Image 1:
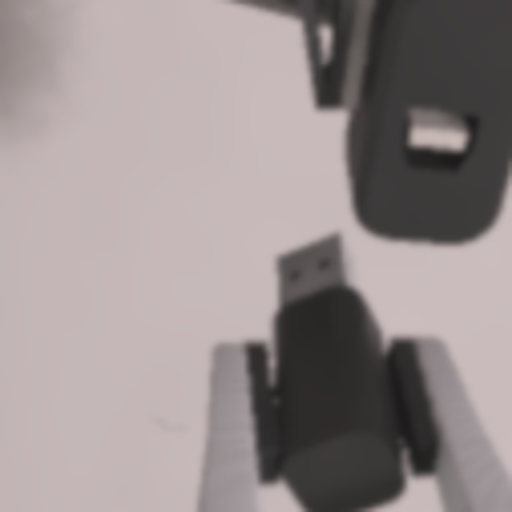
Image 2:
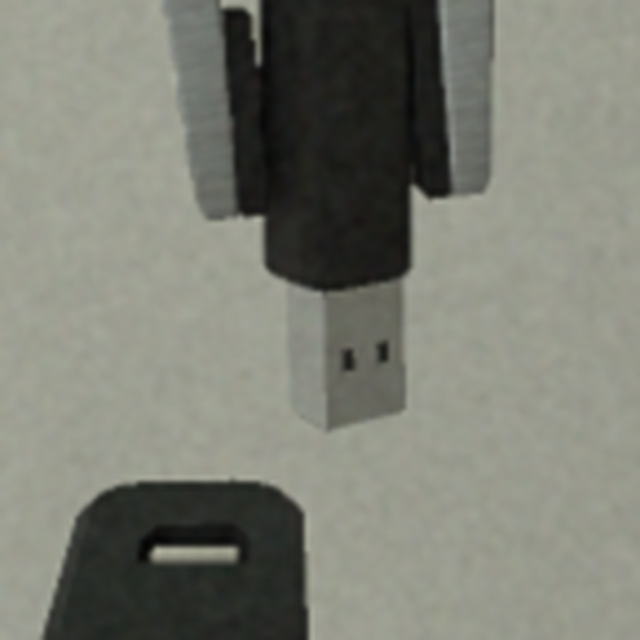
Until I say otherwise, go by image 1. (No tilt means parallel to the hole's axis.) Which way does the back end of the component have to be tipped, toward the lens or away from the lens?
Away from the lens
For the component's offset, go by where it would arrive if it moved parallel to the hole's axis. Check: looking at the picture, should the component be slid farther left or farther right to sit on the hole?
Farther right
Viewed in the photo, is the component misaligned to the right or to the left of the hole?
Left
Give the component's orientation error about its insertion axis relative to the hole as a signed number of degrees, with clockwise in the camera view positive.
-33°
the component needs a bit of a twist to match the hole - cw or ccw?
cw
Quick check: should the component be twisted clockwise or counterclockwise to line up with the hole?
clockwise
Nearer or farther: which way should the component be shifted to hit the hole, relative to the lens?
Nearer
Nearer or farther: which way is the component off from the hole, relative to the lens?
Farther
